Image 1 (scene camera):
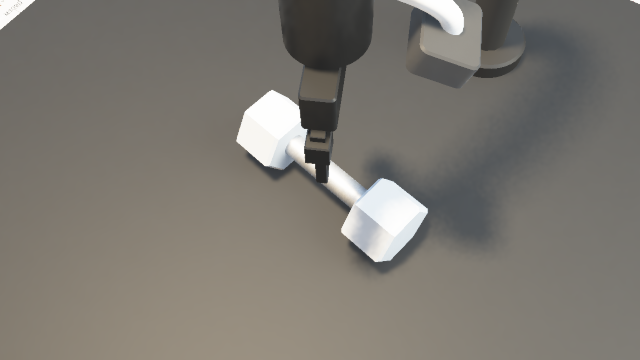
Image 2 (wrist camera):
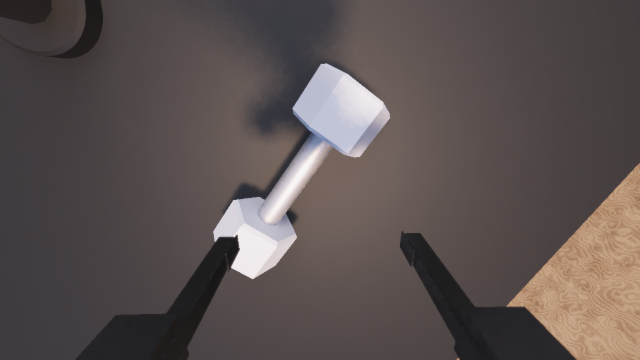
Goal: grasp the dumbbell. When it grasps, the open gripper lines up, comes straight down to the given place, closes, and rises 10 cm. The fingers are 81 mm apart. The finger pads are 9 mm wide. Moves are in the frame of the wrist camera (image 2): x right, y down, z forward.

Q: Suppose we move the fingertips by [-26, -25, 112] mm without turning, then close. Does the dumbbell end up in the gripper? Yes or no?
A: No

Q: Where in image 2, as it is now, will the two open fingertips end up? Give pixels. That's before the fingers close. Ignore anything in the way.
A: [251, 186] and [335, 184]

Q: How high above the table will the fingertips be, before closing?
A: 34 mm
